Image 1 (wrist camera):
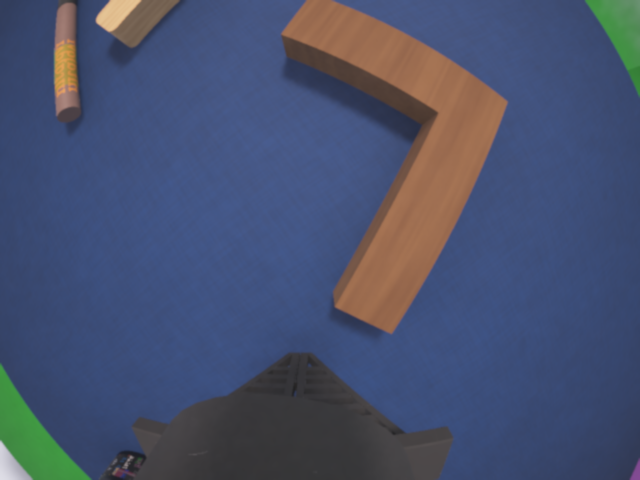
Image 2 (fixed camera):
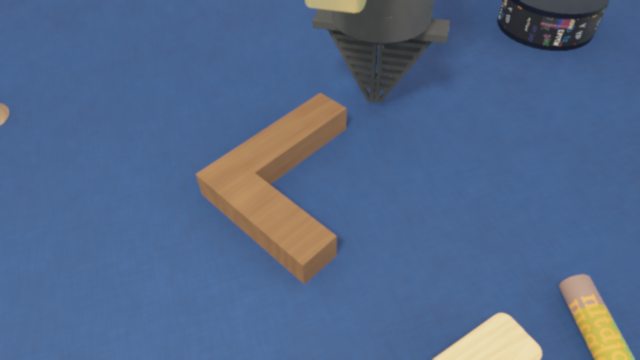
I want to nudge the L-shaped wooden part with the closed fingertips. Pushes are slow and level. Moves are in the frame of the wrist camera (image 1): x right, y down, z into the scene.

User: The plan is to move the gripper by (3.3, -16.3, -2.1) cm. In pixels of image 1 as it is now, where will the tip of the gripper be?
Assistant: (371, 9)

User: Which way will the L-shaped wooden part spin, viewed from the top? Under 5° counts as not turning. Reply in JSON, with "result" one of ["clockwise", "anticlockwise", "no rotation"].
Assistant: {"result": "clockwise"}
